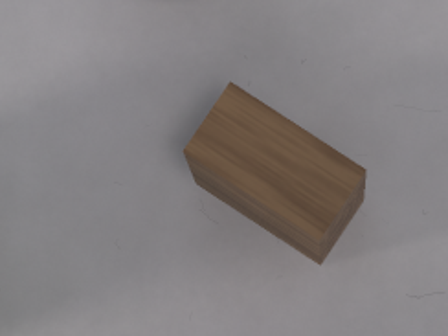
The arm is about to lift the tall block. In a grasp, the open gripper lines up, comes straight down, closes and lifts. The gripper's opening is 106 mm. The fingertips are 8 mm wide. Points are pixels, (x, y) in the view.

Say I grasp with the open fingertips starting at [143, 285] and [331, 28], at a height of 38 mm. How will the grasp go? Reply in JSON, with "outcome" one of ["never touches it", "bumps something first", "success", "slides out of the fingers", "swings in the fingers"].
{"outcome": "success"}
